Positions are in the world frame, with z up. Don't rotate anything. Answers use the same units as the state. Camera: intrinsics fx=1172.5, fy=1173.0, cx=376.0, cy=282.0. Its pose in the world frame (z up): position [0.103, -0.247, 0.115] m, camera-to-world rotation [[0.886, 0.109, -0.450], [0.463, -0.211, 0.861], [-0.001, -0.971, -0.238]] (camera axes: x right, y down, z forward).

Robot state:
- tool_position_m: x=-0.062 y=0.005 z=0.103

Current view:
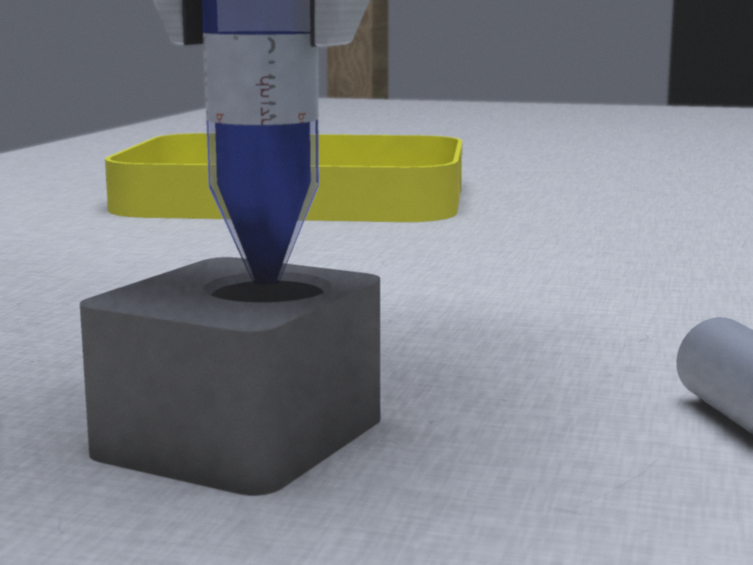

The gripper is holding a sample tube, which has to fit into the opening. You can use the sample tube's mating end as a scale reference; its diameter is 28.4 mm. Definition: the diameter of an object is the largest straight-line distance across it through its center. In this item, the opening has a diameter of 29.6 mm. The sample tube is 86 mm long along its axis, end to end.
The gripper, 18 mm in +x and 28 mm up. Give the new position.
x=-0.044 y=0.005 z=0.131
